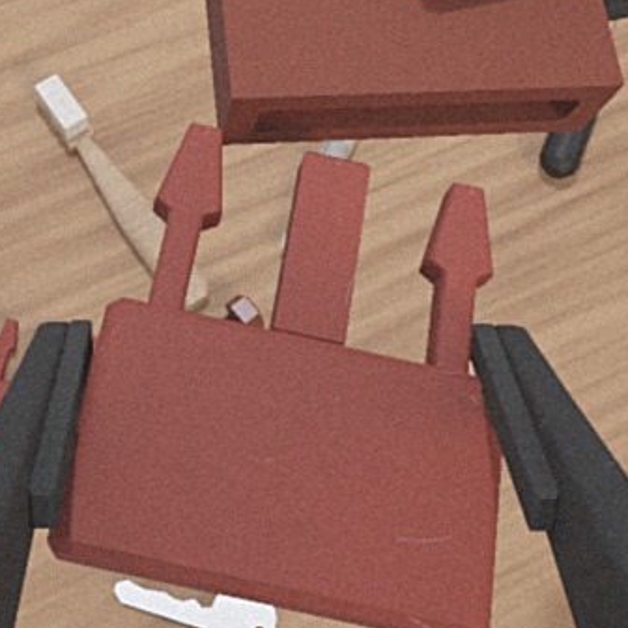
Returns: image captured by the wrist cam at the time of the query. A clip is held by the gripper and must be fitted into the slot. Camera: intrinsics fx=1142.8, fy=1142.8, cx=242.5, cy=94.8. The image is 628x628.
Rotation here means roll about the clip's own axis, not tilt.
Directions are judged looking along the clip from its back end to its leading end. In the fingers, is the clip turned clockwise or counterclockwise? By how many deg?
6.8 deg clockwise

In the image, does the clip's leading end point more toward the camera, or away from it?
away

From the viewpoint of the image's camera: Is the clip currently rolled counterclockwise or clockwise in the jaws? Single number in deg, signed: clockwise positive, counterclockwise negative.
6.8

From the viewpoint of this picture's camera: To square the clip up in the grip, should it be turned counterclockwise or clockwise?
counterclockwise
